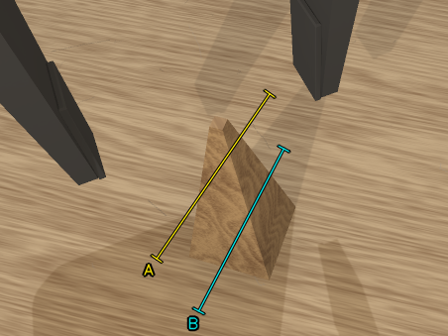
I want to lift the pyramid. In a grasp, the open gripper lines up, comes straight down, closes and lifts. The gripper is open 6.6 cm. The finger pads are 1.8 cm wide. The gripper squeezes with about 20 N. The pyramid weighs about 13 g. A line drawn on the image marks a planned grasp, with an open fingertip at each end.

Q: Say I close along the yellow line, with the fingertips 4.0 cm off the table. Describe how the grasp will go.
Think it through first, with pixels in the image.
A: Open fingertips: (156, 258) and (269, 93)
Way in: clear.
The fingers overlap it by 2.5 cm from their tips.
Width at the pads: 1.5 cm
Once gripped, the pads press on it about 10° from head-on.
Weight: about 13 g
Center of mass: (238, 206), 0.1 cm horizontally from the middle of where it's gripped
The pads can hold that.
Answer: It's held firmly, and lifts cleanly.
